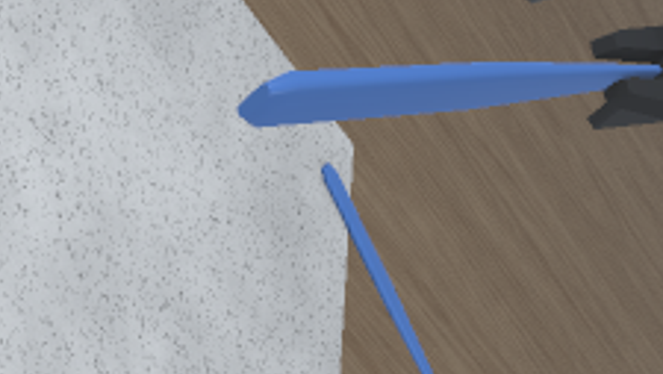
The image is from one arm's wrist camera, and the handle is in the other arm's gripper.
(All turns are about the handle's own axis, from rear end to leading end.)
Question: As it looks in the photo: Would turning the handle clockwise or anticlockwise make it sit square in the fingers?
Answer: clockwise
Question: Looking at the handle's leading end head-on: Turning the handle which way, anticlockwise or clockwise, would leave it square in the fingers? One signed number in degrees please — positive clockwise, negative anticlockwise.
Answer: 18
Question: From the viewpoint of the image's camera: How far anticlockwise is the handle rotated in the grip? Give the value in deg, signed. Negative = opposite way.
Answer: 18
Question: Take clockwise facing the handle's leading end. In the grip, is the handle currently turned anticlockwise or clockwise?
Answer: anticlockwise
